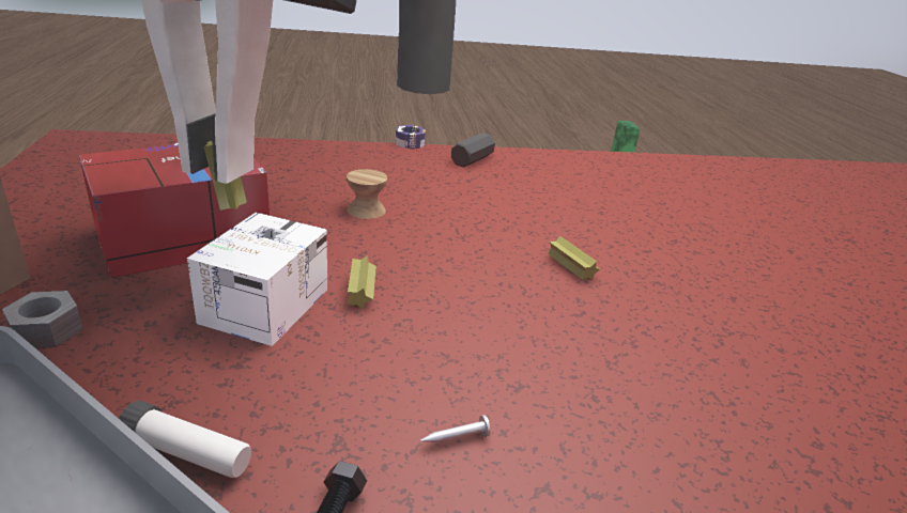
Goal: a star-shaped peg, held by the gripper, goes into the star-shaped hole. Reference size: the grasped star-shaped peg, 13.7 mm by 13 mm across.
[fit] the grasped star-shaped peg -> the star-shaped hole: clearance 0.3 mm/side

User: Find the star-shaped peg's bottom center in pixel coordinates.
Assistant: [232, 204]

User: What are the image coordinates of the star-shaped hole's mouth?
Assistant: [267, 233]

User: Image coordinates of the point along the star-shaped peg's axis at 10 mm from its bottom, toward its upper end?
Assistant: [227, 186]

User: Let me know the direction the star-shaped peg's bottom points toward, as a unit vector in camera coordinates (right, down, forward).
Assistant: [0.06, 0.88, 0.48]

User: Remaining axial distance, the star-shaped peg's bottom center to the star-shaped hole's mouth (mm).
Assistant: 6 mm

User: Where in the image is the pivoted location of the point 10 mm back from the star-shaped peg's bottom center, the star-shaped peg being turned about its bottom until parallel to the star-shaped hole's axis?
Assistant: [230, 187]

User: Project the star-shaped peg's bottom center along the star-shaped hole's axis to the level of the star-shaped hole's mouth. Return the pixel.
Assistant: [233, 216]

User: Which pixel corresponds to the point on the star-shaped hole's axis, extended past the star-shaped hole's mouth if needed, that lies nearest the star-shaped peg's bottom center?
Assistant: [266, 221]

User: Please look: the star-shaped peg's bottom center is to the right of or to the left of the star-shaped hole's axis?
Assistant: left

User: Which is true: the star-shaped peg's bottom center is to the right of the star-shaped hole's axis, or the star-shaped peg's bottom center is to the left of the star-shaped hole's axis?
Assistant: left

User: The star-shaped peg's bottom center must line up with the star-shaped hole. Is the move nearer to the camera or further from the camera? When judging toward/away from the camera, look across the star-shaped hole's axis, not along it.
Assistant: nearer

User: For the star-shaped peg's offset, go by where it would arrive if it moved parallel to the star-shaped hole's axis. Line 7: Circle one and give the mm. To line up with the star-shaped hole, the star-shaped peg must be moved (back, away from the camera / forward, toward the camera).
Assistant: Forward, toward the camera, 21 mm

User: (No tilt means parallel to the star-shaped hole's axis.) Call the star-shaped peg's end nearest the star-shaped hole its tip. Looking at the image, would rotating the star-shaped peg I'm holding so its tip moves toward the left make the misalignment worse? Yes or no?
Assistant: No

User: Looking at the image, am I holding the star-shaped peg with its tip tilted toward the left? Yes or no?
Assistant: No
